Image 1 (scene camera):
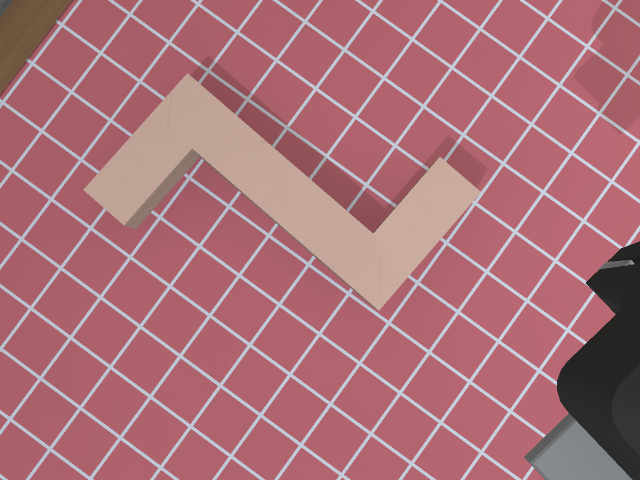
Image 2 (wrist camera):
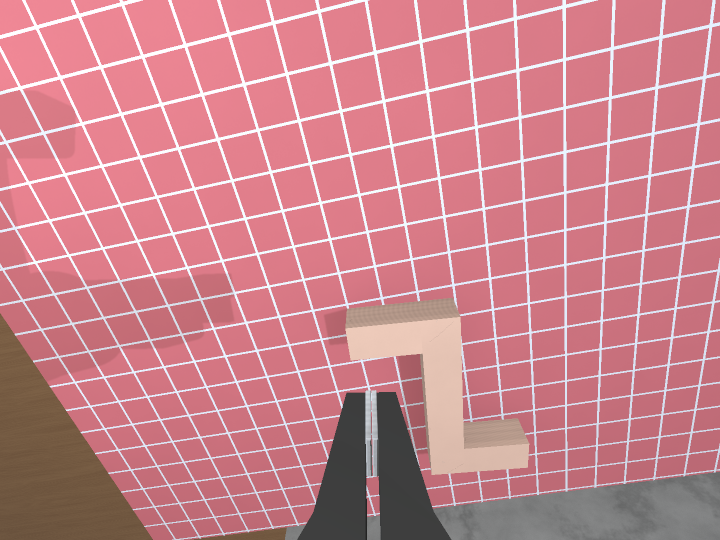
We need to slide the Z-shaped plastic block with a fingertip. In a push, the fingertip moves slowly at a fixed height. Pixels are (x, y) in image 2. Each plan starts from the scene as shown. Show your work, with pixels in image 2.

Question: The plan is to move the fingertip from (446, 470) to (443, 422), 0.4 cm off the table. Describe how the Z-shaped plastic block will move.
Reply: Center of mass: (441, 391)
Looking along the push, its line passes 0.1 cm right of the center of mass.
That leaves almost no lever to turn it.
Answer: It slides along with almost no turn.

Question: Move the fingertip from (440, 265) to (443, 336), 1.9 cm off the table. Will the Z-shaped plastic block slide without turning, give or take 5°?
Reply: Center of mass: (441, 391)
Looking along the push, its line passes 0.3 cm left of the center of mass.
That leaves almost no lever to turn it.
Answer: Yes.

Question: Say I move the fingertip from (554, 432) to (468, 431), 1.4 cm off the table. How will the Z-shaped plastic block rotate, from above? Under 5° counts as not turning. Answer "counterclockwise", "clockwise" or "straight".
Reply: Center of mass: (441, 391)
Looking along the push, its line passes 3.9 cm left of the center of mass.
Pushing on the left turns it clockwise.
Answer: clockwise

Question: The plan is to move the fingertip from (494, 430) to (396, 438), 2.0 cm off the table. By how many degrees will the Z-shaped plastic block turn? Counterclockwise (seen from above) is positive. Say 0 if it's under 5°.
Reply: Center of mass: (441, 391)
Looking along the push, its line passes 3.8 cm left of the center of mass.
Pushing on the left turns it clockwise.
Answer: -34

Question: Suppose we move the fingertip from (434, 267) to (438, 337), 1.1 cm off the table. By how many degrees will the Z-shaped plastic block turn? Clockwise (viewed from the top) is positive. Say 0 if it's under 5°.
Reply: Center of mass: (441, 391)
The line of the push goes through the center of mass.
That leaves almost no lever to turn it.
Answer: 0

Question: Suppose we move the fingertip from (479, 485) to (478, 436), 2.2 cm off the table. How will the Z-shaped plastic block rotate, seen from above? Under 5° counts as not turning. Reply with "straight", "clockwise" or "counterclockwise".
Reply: Center of mass: (441, 391)
Looking along the push, its line passes 2.6 cm right of the center of mass.
Pushing on the right turns it counterclockwise.
Answer: counterclockwise

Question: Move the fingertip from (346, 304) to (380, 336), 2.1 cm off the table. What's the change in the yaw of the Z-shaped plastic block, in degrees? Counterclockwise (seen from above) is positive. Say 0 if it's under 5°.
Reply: Center of mass: (441, 391)
Looking along the push, its line passes 0.2 cm left of the center of mass.
That leaves almost no lever to turn it.
Answer: 0
